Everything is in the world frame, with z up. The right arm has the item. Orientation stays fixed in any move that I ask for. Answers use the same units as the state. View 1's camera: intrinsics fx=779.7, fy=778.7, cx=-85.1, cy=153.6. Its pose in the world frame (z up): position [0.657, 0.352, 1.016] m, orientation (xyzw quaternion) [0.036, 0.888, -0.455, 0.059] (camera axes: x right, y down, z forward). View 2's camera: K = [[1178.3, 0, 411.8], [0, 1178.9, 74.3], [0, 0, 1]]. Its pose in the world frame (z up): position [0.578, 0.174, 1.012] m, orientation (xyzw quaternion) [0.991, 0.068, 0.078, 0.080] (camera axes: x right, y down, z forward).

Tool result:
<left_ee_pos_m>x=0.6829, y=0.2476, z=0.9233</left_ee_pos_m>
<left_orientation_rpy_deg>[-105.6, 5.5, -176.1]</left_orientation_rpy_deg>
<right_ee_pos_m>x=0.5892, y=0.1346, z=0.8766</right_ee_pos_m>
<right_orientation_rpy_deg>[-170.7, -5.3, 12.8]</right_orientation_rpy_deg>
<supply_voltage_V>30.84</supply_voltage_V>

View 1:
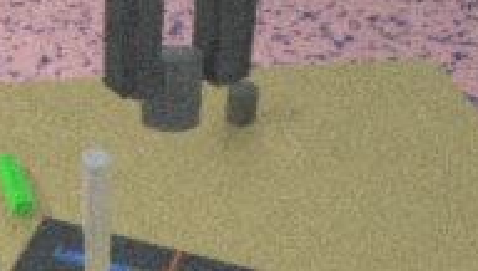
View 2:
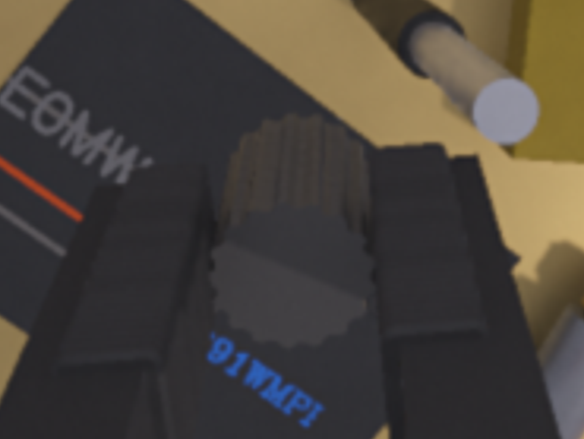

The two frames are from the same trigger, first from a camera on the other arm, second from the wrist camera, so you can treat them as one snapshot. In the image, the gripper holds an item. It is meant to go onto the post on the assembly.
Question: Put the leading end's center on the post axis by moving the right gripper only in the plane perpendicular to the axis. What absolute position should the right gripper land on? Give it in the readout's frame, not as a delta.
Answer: x=0.6157, y=0.1464, z=0.8766
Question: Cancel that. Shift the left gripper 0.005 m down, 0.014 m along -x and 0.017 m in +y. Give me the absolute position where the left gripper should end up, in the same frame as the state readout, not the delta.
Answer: x=0.6689, y=0.2646, z=0.9183
